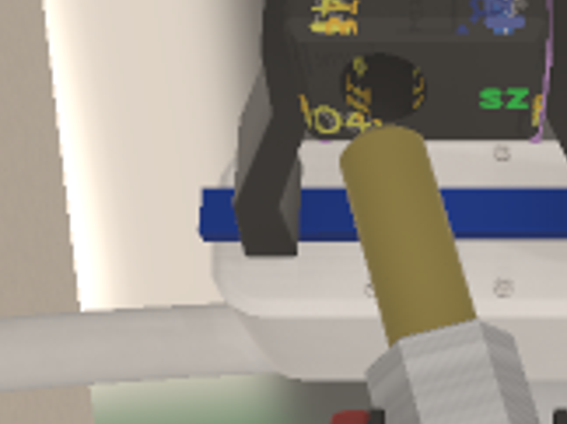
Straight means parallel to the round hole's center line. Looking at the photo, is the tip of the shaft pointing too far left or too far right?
It's pointing too far left.
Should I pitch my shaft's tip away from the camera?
Yes.
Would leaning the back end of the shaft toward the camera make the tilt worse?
No
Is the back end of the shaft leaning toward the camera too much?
No
